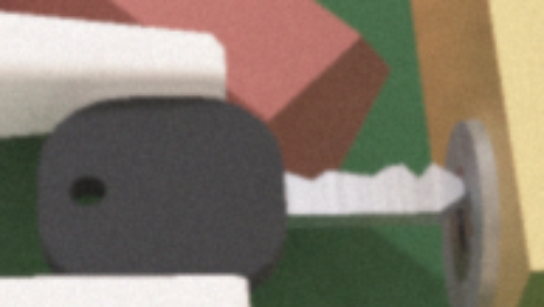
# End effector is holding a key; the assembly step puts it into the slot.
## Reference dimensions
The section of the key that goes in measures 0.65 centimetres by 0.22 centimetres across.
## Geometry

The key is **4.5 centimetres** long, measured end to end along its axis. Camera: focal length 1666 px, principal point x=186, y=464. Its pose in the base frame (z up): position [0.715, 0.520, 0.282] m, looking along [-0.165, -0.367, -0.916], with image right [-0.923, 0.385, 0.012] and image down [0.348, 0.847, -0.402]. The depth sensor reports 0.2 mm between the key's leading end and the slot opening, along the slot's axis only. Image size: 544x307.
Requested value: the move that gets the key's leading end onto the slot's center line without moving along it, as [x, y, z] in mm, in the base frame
[0.7, 2.0, -3.0]
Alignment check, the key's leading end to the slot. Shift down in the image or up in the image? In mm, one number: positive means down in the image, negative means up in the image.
+3.4
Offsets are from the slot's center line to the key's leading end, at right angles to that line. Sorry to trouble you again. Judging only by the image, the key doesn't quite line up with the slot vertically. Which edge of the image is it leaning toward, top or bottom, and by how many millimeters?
Top, 3.4 mm
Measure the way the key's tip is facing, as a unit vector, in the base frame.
[-0.93, 0.35, 0.00]
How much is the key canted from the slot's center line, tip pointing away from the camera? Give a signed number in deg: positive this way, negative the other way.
-1
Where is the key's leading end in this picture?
x=461, y=193
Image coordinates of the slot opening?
x=461, y=225
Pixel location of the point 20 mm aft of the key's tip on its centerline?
x=274, y=197
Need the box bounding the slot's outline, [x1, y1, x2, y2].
[455, 191, 467, 258]
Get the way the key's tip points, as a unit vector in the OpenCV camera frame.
[1.00, -0.02, 0.03]
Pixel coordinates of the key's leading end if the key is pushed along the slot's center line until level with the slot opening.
x=463, y=193
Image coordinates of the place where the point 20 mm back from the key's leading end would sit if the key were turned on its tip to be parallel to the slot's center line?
x=274, y=200
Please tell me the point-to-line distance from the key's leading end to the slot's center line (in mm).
3.6
